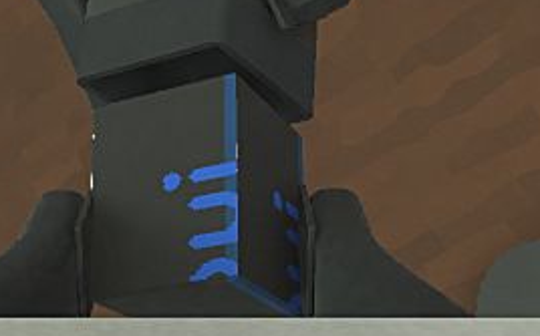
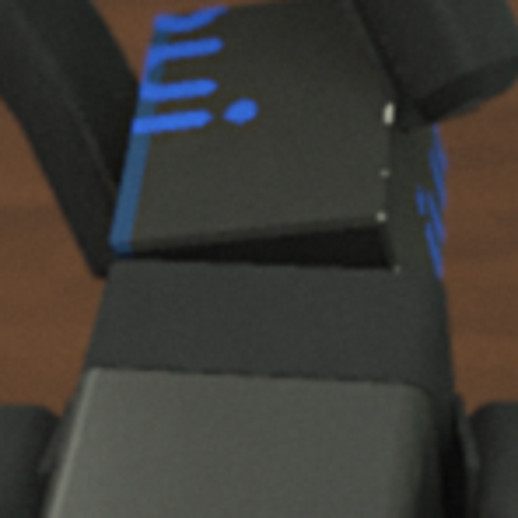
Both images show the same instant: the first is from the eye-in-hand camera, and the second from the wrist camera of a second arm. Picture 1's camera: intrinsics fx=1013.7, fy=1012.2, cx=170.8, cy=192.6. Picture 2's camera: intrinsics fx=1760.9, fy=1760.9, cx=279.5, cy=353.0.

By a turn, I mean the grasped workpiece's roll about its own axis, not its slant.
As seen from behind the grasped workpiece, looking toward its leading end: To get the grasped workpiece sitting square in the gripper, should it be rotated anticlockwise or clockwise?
clockwise

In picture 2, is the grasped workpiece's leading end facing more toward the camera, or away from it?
toward

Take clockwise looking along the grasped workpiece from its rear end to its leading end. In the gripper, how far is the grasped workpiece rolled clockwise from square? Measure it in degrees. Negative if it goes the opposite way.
-26
